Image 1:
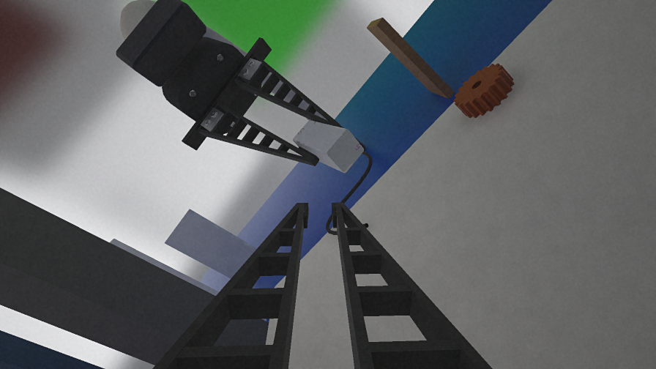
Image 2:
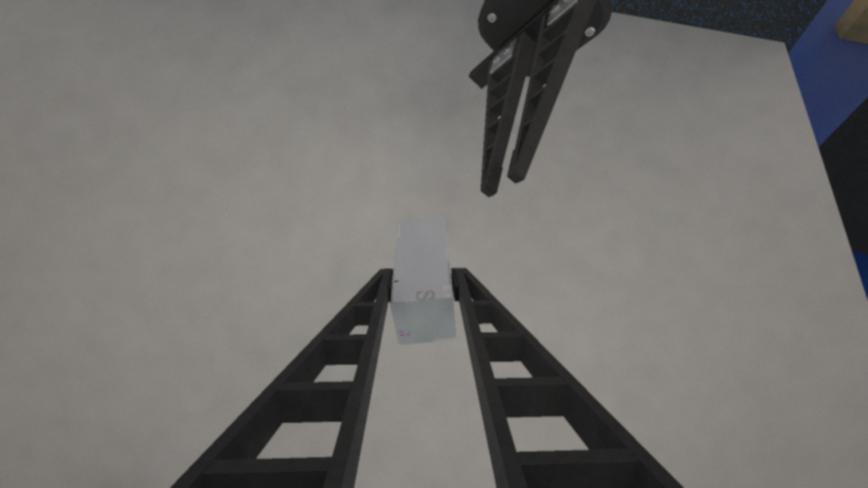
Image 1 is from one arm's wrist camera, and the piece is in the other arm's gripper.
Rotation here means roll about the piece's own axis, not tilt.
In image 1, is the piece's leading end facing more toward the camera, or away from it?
toward
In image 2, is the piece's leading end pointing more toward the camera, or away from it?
away
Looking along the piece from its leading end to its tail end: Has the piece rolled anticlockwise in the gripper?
no
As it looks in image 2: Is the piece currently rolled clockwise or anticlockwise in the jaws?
anticlockwise
